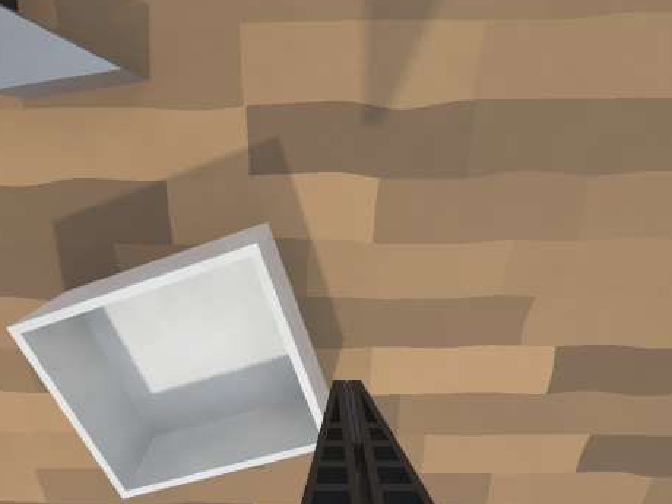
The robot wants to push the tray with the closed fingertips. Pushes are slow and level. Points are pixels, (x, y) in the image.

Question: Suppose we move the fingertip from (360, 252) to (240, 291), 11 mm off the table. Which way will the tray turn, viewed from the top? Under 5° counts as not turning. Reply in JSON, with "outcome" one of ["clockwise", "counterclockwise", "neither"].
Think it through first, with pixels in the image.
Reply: In the image, it goes mostly left.
The center of mass is at (195, 359). Projected to the push's height, it's at (197, 354).
The push's line passes above the center of mass.
Pushing left, above the center of mass, turns it counterclockwise.
Answer: {"outcome": "counterclockwise"}
